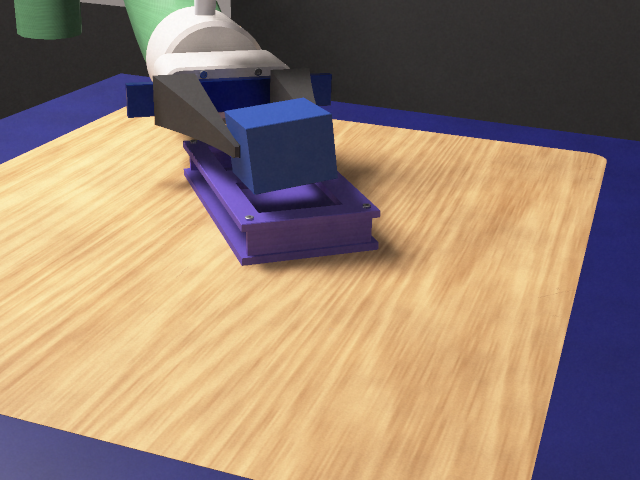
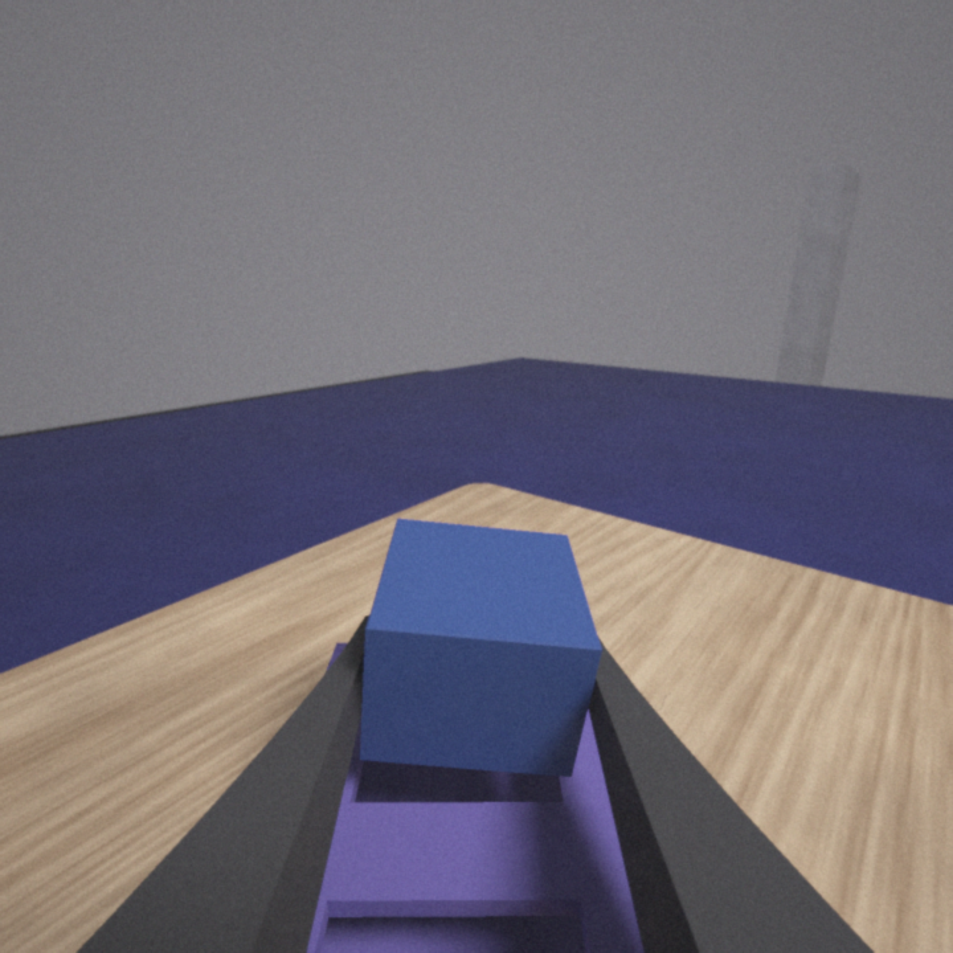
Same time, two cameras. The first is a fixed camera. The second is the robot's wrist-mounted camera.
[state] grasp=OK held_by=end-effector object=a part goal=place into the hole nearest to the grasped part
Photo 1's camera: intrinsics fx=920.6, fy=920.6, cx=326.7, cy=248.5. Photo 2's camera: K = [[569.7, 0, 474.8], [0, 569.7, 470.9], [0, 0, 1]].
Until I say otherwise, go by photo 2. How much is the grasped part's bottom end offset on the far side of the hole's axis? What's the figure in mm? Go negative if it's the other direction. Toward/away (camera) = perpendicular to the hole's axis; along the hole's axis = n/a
-0.3

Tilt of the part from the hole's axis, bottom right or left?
Left

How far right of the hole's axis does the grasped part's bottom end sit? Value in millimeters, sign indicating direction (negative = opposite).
+2.3

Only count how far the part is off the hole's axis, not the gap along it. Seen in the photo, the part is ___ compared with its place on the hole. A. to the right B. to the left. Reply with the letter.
A

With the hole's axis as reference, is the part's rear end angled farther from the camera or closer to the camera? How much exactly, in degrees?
Closer, 4 degrees

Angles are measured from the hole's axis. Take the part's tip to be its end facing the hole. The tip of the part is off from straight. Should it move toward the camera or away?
toward
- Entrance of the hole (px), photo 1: (287, 193)
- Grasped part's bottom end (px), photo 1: (283, 175)
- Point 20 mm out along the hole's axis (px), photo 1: (288, 157)
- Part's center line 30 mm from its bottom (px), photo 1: (277, 119)
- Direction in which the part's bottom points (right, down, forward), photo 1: [0.09, 0.92, 0.38]
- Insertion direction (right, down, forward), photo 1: [-0.03, 0.91, 0.41]
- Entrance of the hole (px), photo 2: (459, 724)
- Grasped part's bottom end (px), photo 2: (468, 691)
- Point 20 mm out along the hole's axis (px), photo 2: (458, 656)
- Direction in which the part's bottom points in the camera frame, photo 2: [-0.11, 0.92, 0.38]
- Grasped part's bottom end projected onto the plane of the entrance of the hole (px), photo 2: (468, 724)
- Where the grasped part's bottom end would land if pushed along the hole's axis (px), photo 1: (283, 193)
